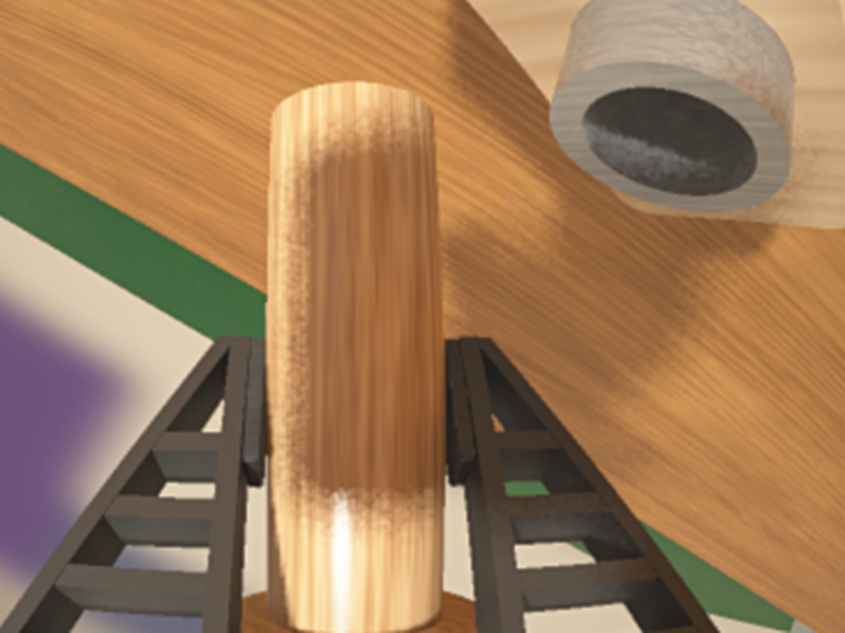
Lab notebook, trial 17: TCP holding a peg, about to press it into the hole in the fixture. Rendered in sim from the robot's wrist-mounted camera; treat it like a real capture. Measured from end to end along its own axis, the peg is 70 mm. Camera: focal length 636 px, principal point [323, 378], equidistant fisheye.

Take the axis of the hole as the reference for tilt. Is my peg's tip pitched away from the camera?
No.
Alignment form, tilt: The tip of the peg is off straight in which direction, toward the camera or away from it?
The tip is off straight by 3.0° toward the camera.
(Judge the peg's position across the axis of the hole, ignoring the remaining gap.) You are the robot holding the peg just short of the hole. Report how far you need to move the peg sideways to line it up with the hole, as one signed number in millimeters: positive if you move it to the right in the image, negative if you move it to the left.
+34.6 mm
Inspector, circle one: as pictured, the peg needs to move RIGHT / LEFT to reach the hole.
Right
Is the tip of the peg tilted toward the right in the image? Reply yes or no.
no
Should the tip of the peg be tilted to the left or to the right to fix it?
The tip should be tilted to the right.
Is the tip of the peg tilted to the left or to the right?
The tip is tilted to the left.
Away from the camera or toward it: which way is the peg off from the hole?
away
